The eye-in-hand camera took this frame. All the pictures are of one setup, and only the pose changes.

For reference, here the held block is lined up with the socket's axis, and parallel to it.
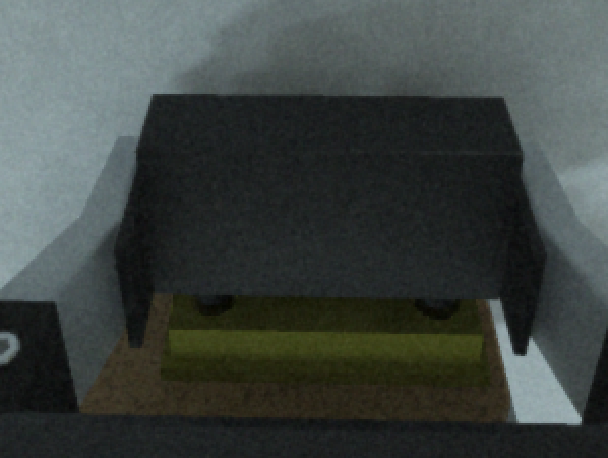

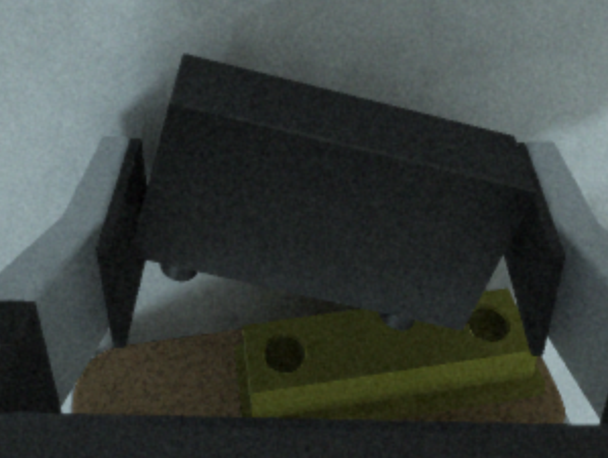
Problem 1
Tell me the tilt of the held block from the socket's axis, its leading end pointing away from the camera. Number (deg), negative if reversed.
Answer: -4

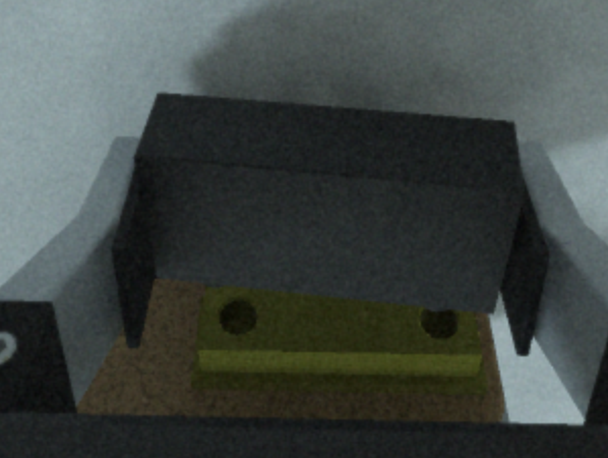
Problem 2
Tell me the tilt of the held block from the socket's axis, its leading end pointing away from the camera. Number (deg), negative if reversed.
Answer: 0

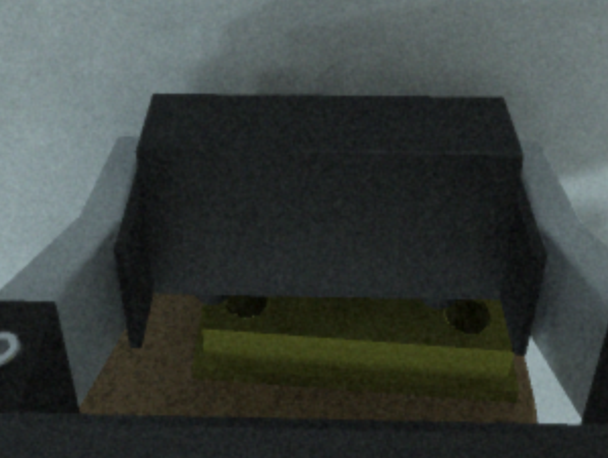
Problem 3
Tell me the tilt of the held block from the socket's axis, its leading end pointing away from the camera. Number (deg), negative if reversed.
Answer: 0

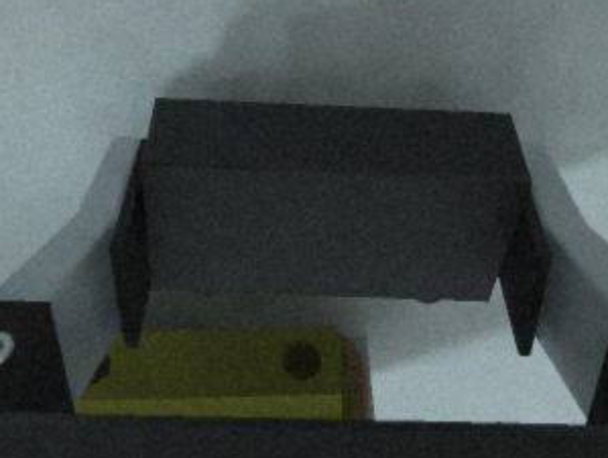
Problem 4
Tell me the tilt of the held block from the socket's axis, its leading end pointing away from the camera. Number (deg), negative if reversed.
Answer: +8

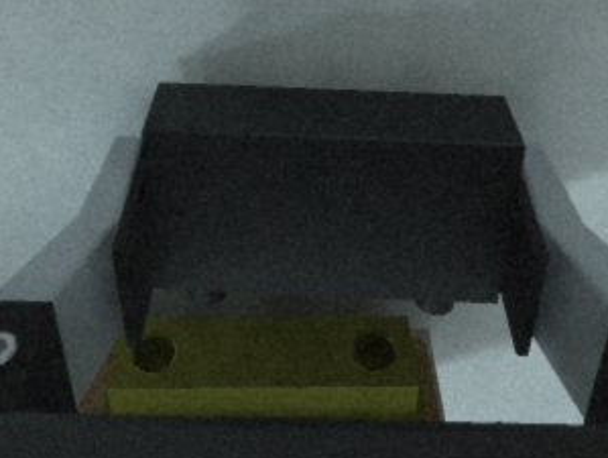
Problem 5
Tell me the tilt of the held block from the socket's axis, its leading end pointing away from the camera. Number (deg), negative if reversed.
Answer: -5

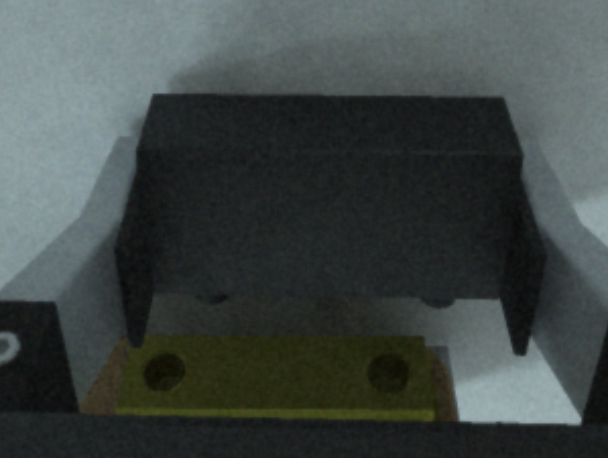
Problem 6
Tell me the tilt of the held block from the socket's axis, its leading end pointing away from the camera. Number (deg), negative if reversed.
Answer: 0

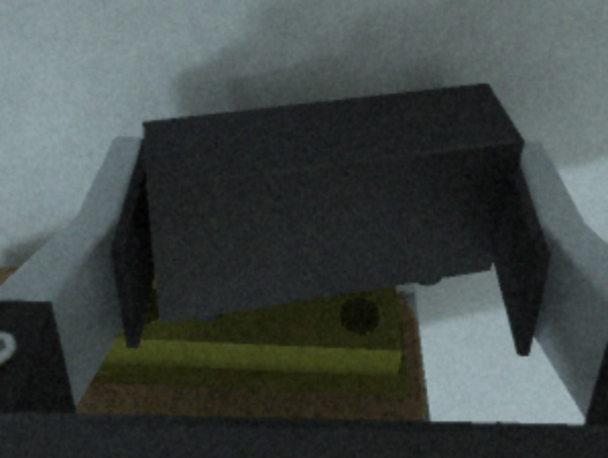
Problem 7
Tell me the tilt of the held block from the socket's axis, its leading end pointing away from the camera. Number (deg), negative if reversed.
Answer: 0
